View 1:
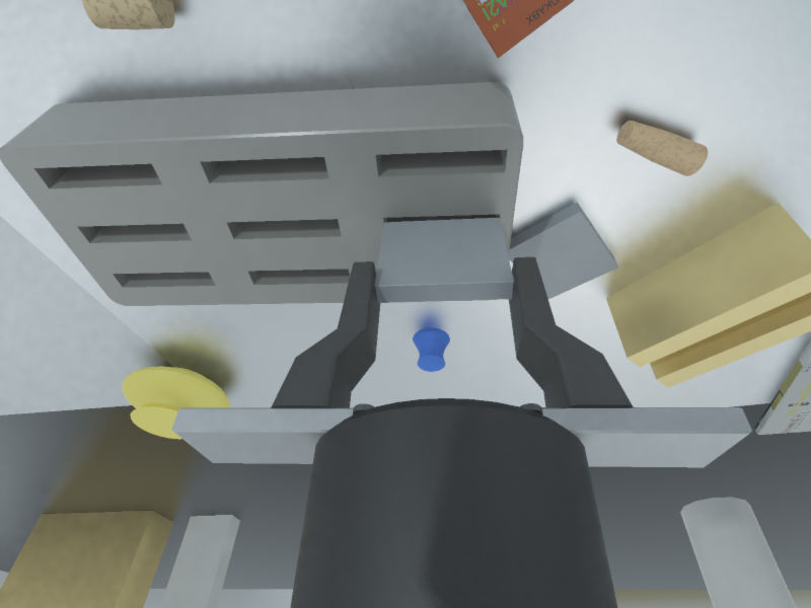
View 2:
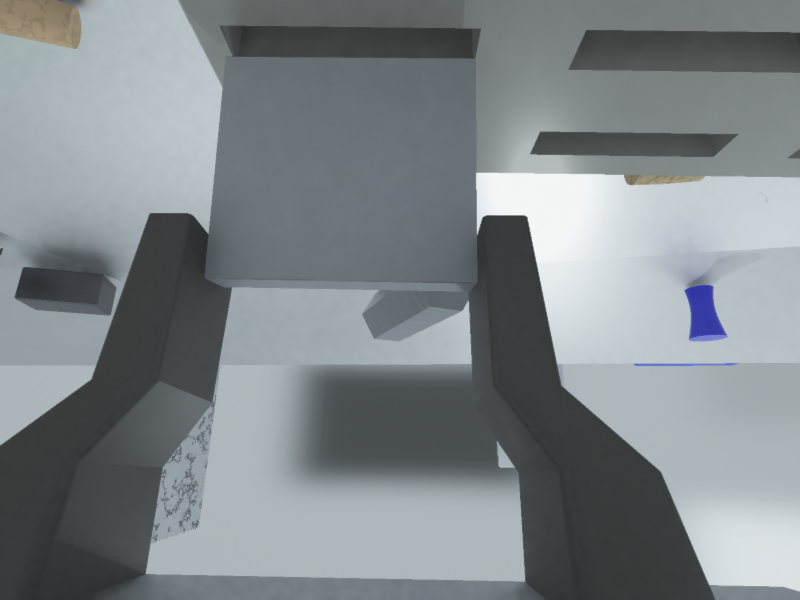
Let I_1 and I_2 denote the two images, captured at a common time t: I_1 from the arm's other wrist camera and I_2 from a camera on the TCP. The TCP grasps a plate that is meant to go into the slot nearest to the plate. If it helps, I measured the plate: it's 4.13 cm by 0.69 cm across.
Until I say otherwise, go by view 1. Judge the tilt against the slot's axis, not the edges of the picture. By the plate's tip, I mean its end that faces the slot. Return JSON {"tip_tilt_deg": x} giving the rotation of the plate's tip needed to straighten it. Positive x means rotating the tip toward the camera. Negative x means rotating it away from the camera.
{"tip_tilt_deg": 7}
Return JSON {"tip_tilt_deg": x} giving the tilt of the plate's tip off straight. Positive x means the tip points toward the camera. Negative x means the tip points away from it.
{"tip_tilt_deg": -7}
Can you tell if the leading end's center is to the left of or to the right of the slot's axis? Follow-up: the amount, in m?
0.0000 m
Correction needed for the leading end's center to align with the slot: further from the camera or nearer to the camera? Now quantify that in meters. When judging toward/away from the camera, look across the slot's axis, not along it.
Further, 0.0013 m
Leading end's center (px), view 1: x=441, y=228
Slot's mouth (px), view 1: x=441, y=225
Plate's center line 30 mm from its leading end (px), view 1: x=443, y=277
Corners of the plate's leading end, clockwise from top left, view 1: x=384, y=222, x=499, y=217, x=498, y=234, x=386, y=238
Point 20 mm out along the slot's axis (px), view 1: x=442, y=261
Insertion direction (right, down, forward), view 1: [0.04, -0.74, 0.67]
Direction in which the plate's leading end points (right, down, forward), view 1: [0.04, -0.65, 0.76]
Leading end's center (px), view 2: x=352, y=70
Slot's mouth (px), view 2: x=352, y=48
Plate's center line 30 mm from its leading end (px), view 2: x=345, y=238
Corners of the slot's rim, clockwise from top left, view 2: x=219, y=25, x=481, y=28, x=473, y=68, x=236, y=65
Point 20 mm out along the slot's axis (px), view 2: x=346, y=148
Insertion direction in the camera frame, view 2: [0.02, -0.96, 0.29]
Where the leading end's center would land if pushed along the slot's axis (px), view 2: x=353, y=54
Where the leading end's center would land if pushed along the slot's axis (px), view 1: x=441, y=222
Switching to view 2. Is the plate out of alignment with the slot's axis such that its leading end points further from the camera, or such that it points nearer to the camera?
Nearer
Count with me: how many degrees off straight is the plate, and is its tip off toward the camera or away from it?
7 degrees, toward the camera.
